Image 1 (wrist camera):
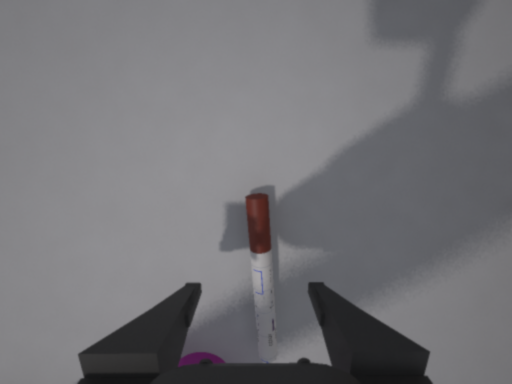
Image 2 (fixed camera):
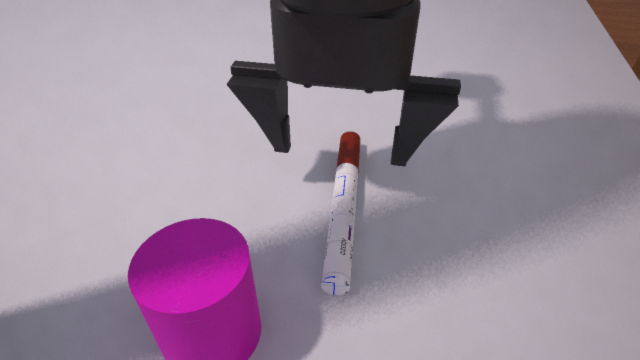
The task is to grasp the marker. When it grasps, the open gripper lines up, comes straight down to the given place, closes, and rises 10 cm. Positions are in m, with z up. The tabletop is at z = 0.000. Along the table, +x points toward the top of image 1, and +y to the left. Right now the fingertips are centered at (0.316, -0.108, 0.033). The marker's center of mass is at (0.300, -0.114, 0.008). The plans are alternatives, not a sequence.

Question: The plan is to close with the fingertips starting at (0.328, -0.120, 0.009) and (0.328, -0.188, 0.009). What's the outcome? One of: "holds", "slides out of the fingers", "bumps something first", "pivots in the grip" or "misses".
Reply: bumps something first

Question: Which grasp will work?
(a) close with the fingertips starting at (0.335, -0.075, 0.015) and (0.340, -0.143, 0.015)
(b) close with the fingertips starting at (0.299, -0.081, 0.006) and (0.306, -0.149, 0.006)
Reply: (b)

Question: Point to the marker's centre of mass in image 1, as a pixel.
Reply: (263, 282)
